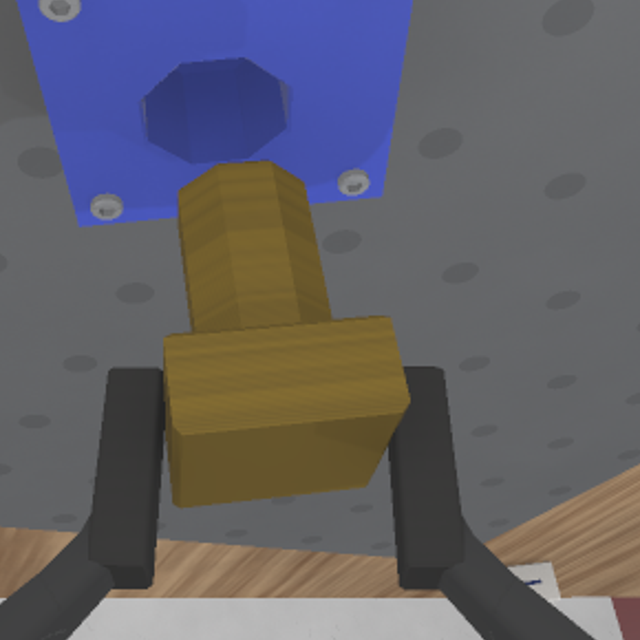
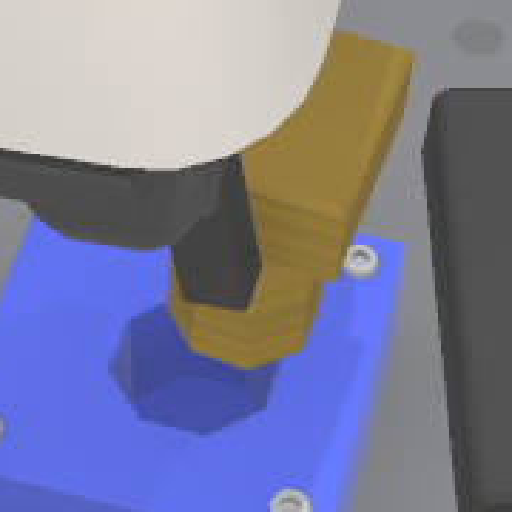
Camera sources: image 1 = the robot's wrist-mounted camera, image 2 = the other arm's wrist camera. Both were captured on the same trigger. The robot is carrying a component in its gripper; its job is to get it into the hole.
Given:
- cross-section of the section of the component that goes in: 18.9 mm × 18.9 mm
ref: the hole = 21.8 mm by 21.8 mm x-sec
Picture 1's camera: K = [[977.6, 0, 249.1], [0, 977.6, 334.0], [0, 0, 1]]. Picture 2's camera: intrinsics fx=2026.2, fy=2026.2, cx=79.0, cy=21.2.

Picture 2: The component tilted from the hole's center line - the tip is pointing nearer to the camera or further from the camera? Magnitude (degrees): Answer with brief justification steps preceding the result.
If it were straight, the component would be seen about 36° from end-on
It's seen about 37° from end-on
Its tail end leans 37 - 36 = 1° further from the camera, so its tip points nearer to the camera
Answer: 1° nearer
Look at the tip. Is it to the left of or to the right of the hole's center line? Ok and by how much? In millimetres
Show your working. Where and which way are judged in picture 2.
Tip at (242, 310), hole at (195, 360)
Gap along the axis ≈ 11.2 mm
Pushed straight in, it lands at (241, 358)
Its miss has a component of 45.7 px to the right
Scale that way ≈ 7.27 px/mm
Offset = 45.7 / 7.27 = 6.3 mm
Answer: 6.3 mm right
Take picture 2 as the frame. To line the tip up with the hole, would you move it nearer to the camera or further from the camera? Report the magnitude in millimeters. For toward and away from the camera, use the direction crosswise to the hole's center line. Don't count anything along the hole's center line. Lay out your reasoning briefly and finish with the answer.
Picture 2: tip at (242, 310), hole at (195, 360)
Picture 1: tip at (239, 197), hole at (216, 116)
Let g be the gap along the axis, d the offset away from picture 2's camera, and s the offset to the right in picture 2
s ≈ 6.3 mm
In picture 2 it looks 6.6 mm out along the axis: 0.57 g + 0.82 d - 0.02 s = 6.6
In picture 1 it looks 12.3 mm out along the axis: 0.73 g - 0.15 d + 0.67 s = 12.3
Solving: g = 11.2 mm, d = 0.4 mm
Answer: 0.4 mm nearer
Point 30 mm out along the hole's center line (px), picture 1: (237, 280)
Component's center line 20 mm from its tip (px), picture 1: (257, 312)
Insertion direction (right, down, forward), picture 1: [-0.11, -0.85, 0.51]
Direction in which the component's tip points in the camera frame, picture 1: [-0.14, -0.88, 0.46]
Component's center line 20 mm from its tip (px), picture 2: (252, 215)
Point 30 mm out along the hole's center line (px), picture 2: (194, 224)
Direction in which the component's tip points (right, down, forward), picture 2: [-0.01, 0.70, 0.71]
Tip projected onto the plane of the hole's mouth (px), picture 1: (231, 142)
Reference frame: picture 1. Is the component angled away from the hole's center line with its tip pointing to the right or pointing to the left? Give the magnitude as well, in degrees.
1° left
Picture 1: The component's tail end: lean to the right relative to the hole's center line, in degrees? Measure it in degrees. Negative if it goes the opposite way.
+1
